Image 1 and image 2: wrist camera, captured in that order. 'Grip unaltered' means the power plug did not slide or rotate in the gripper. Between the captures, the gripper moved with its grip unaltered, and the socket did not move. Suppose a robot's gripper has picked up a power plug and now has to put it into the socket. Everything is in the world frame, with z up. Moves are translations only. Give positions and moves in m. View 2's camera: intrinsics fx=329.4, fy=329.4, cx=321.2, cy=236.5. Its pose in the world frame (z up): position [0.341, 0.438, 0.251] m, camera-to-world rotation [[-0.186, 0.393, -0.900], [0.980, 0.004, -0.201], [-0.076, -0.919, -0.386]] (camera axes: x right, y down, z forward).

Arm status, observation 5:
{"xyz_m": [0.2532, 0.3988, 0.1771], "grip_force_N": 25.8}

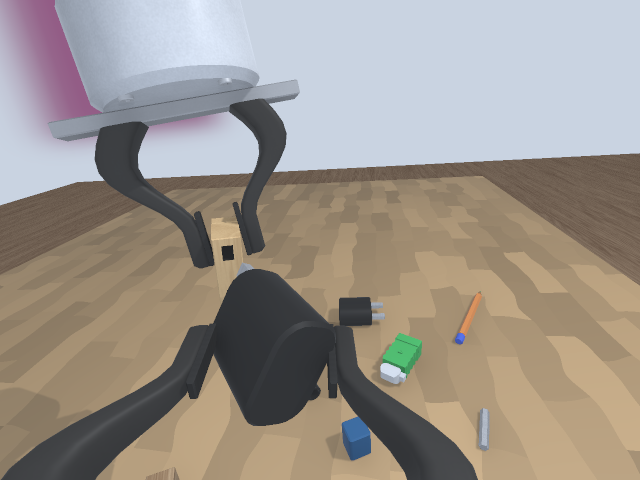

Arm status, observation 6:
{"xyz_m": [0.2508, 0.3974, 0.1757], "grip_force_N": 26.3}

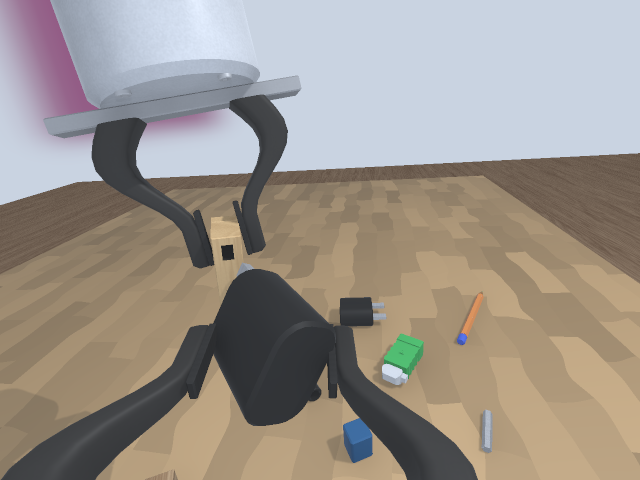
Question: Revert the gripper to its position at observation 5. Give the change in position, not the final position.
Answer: [0.0024, 0.0014, 0.0014]
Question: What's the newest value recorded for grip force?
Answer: 26.3 N
